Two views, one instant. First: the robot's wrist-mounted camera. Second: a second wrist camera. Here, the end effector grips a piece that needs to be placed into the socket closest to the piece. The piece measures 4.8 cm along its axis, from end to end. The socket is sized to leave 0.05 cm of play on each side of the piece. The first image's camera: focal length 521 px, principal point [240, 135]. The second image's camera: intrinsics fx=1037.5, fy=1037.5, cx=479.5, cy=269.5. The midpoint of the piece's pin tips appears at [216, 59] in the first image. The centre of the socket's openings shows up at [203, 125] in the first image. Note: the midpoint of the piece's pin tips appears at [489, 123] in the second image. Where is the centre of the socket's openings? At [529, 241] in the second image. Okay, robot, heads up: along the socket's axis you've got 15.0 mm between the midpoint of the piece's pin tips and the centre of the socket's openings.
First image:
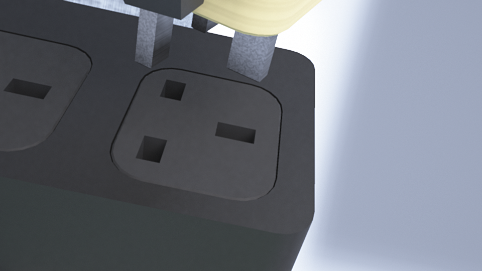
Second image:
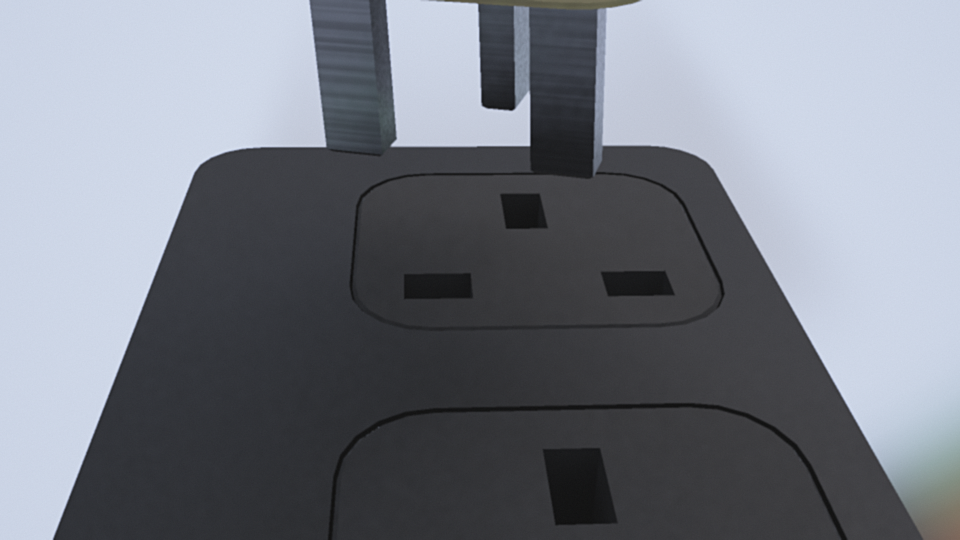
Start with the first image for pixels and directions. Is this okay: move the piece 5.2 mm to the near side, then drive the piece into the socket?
No. Swing the piece's tail end 3° to the near side, pivoting on its tip. Twist it 21° counterclockwise, as seen from its tail end. Then make that move, and guide it straight in.
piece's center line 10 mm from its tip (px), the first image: [225, 18]
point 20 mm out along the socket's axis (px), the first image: [216, 52]
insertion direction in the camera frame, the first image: [-0.18, 0.74, 0.65]
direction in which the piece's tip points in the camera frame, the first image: [-0.20, 0.77, 0.61]
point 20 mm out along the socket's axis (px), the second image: [538, 80]
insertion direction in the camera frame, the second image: [-0.02, 0.85, 0.53]
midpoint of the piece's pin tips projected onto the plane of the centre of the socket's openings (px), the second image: [485, 241]
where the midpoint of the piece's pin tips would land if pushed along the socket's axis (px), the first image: [207, 112]
